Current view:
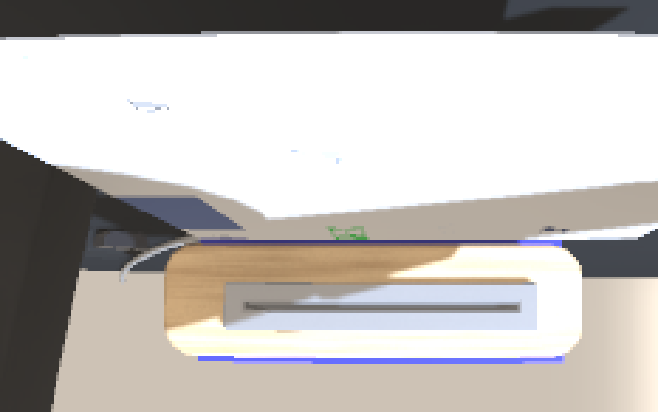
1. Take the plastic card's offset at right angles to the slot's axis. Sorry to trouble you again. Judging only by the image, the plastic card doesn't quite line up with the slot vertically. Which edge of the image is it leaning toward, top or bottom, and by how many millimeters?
Top, 6.1 mm

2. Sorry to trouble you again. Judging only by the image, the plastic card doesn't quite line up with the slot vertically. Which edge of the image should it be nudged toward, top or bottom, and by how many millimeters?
Bottom, 6.1 mm

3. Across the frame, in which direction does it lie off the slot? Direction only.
right

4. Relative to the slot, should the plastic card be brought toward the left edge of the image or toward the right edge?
It should be brought toward the left edge.
